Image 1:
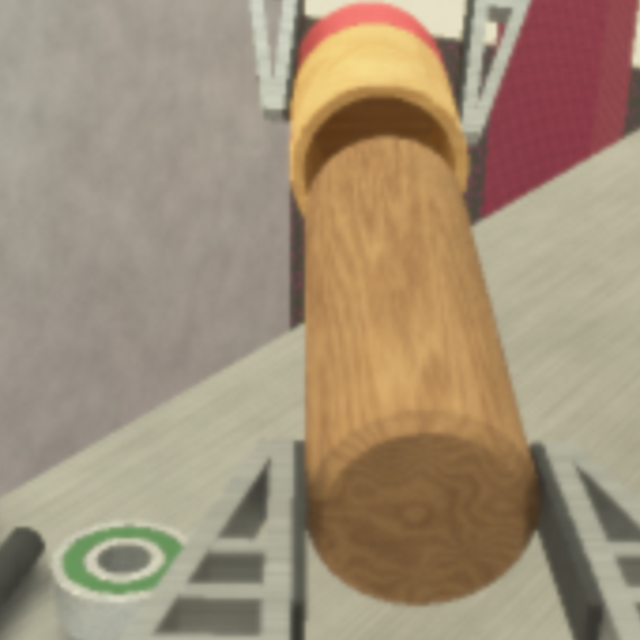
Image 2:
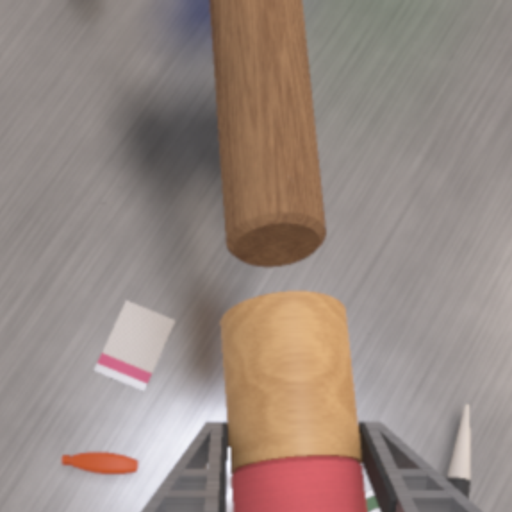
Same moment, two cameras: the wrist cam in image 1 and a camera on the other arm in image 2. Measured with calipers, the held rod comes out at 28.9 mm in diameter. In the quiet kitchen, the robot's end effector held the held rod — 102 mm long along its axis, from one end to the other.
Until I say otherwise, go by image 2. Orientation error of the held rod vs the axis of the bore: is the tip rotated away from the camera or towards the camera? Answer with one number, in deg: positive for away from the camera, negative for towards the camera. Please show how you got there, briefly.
Tip at (276, 246)
50 mm back along its center line: (263, 94)
If it were straight, that would be at (263, 94)
The difference has a component of 0.0 px towards the camera
At about 2.39 px/mm, that's 0.0 / 2.39 = 0.0 mm
Its rear end leans asin(0.0 / 50) = 0° that way
Answer: 0
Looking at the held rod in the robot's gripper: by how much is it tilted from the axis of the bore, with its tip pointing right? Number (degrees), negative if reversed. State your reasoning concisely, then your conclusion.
Tip at (276, 246)
50 mm back along its center line: (263, 94)
If it were straight, that would be at (263, 94)
The difference has a component of 0.0 px left
At about 3.33 px/mm, that's 0.0 / 3.33 = 0.0 mm
Its rear end leans asin(0.0 / 50) = 0° that way
Answer: 0
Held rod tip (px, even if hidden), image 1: (384, 211)
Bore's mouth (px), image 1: (379, 171)
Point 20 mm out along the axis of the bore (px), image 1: (384, 209)
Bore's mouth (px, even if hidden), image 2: (282, 318)
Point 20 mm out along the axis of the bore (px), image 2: (276, 252)
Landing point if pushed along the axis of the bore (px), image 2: (282, 317)
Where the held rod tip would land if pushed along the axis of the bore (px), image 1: (379, 170)
